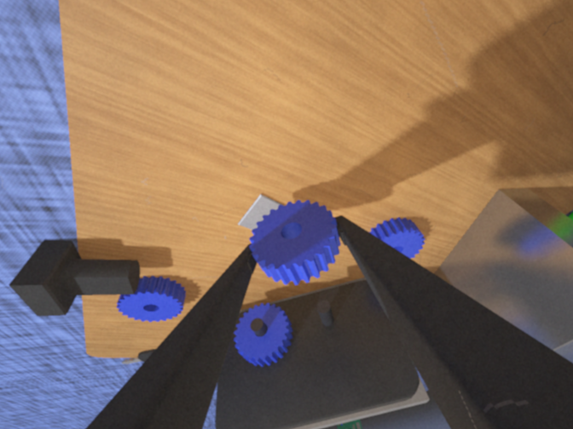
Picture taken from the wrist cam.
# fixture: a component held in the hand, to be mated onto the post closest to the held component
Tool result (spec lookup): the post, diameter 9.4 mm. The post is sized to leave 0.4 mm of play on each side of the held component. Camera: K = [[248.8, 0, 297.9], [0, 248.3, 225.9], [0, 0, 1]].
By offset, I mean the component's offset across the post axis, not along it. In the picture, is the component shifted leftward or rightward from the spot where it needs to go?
It's shifted leftward.
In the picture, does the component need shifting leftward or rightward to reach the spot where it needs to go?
It needs shifting rightward.
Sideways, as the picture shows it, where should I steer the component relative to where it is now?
Further right
